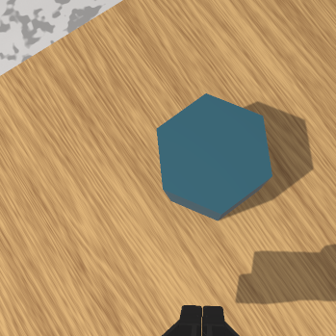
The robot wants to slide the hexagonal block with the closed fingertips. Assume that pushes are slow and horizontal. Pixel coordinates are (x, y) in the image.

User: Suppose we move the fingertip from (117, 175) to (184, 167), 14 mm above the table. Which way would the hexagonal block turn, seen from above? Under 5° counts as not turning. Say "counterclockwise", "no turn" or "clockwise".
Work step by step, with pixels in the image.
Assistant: In the image, it goes mostly right.
The center of mass is at (212, 162).
The push's line passes through the center of mass.
Pushing right, through the center of mass, slides it with almost no turn.
Answer: no turn
